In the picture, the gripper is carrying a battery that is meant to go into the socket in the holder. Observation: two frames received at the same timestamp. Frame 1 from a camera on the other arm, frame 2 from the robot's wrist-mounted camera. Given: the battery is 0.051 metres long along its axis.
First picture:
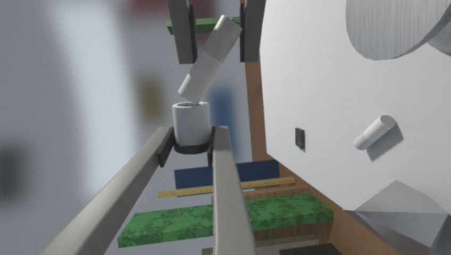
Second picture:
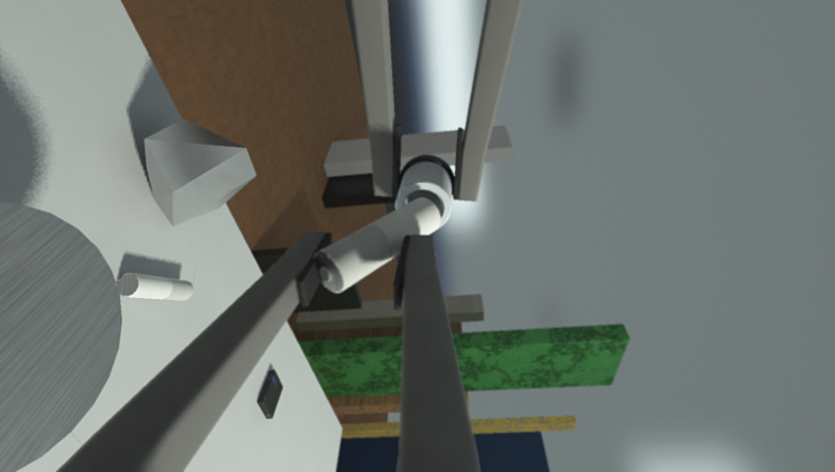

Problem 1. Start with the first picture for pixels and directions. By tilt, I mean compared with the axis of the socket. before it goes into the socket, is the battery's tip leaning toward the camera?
no

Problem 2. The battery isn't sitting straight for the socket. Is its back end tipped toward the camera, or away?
Toward

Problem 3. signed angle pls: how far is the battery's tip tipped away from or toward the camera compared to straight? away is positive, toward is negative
+7°

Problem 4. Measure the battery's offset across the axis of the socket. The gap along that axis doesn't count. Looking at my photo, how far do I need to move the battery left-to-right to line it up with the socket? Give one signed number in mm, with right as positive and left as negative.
+1.3 mm

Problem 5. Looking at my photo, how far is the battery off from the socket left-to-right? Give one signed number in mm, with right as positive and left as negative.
-1.3 mm

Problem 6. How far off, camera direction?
1.2 mm too far from the camera.

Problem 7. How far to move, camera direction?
1.2 mm toward the camera.

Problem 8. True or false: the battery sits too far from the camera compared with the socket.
True

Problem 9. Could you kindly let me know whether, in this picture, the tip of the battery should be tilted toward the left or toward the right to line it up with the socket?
The tip should be tilted toward the right.
